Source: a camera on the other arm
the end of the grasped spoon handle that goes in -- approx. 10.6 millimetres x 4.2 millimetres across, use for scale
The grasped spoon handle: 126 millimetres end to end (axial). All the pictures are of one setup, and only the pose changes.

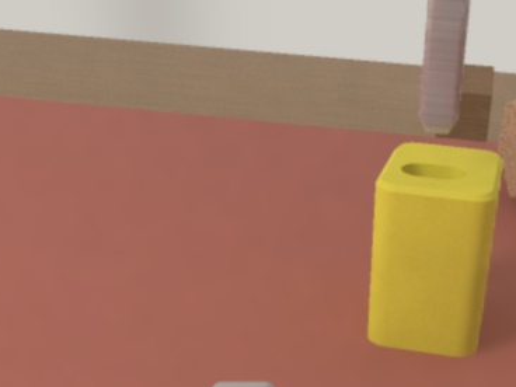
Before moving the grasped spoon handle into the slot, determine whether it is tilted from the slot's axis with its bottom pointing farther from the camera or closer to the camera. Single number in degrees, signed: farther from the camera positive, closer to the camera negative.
0
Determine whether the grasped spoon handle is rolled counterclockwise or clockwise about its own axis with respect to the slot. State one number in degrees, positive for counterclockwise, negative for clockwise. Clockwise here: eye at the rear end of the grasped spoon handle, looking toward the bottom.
0
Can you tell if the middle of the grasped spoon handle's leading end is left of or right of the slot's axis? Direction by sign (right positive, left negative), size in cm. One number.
0.00

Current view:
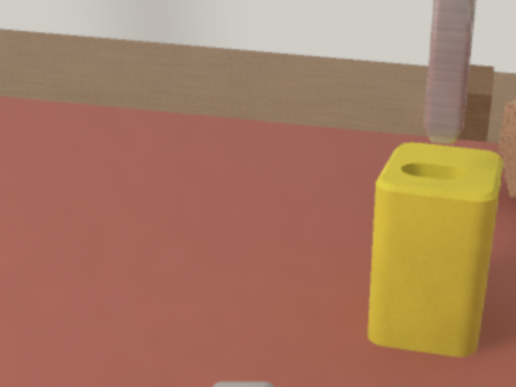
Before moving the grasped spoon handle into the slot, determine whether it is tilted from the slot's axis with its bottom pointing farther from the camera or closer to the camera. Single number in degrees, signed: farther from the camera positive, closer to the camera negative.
0
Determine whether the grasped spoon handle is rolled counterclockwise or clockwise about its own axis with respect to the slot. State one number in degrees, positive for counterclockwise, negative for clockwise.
0
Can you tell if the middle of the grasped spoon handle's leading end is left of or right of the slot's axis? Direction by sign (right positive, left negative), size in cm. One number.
0.16

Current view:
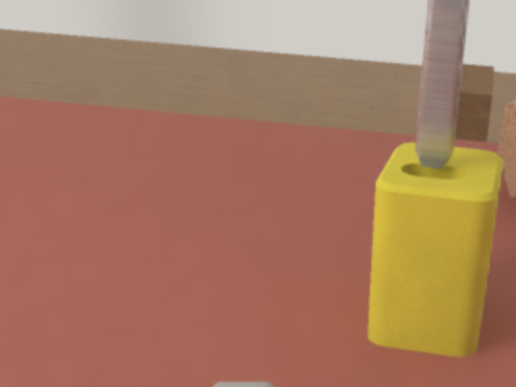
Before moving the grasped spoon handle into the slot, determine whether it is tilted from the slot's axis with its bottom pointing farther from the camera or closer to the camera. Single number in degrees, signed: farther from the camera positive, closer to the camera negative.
0
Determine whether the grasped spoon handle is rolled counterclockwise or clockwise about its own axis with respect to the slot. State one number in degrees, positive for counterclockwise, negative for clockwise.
0
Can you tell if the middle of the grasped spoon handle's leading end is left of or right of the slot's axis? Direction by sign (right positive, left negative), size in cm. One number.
-0.04

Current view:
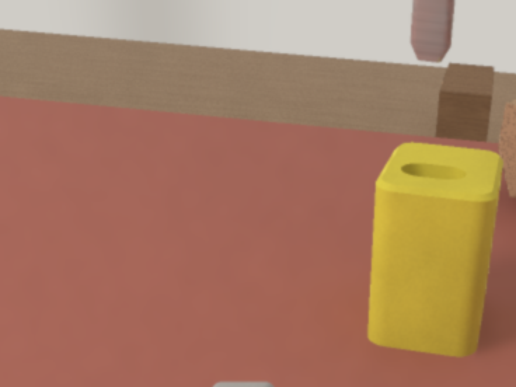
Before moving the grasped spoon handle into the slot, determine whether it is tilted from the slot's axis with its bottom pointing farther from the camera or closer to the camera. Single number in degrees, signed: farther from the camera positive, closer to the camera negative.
6
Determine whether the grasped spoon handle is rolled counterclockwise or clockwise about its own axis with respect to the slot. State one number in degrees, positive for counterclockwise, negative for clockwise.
-5
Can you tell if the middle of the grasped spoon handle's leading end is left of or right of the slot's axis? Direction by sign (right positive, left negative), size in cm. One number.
-0.36

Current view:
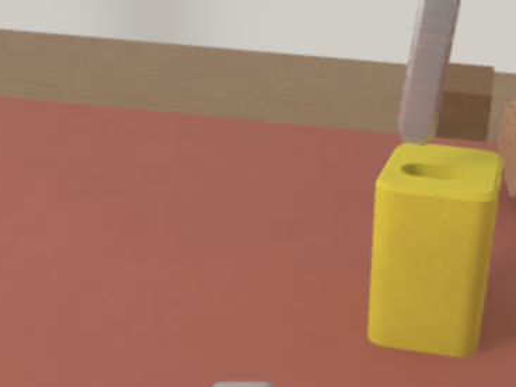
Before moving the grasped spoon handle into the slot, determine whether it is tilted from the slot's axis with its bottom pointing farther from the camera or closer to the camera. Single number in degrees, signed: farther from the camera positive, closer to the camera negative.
-5
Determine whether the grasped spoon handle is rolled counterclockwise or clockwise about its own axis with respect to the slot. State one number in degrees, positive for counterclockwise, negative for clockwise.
-1
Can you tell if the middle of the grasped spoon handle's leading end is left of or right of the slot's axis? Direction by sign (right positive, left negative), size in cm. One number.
-0.60

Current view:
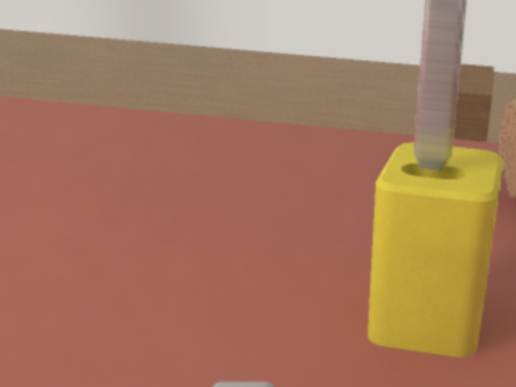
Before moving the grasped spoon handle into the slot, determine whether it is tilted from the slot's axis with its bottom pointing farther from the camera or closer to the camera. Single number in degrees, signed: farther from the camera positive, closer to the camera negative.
0
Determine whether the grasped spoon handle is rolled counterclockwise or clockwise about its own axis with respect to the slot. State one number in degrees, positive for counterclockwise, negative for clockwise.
0
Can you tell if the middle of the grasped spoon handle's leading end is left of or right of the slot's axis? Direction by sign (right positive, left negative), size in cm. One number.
-0.07

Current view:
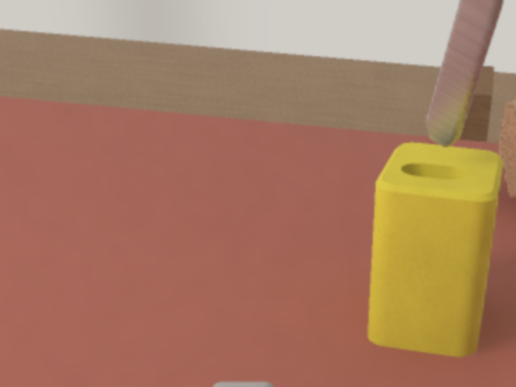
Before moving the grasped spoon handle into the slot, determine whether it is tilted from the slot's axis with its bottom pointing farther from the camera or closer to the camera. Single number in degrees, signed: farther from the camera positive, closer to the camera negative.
22
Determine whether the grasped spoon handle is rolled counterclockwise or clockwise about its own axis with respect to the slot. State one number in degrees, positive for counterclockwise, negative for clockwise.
-22
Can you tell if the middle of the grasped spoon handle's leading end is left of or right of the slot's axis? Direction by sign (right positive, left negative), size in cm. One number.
0.08

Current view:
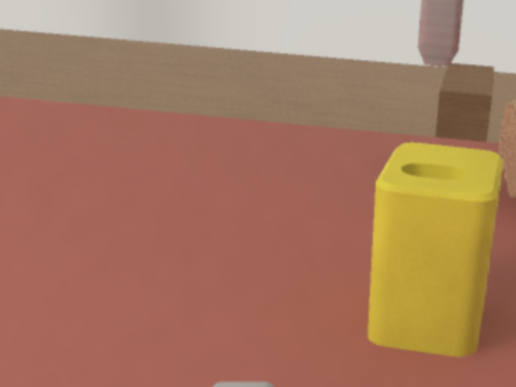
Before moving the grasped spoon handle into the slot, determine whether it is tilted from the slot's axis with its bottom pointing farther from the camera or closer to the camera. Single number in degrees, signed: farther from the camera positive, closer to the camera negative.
0
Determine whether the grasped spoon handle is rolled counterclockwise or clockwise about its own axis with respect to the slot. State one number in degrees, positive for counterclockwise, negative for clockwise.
0
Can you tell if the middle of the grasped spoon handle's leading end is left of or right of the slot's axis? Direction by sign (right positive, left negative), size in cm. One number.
-0.17
